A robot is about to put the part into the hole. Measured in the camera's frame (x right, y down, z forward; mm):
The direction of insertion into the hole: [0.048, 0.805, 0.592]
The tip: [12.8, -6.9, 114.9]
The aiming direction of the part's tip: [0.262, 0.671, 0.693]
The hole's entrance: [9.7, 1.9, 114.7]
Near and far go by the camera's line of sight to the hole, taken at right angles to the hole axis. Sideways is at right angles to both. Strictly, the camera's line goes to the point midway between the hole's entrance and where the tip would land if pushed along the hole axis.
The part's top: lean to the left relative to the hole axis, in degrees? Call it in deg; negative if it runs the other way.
+12
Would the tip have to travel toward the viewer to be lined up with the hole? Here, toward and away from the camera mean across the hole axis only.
yes
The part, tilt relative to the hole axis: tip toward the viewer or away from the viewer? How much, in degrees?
away, 11 degrees
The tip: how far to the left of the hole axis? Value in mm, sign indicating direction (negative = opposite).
-3.0
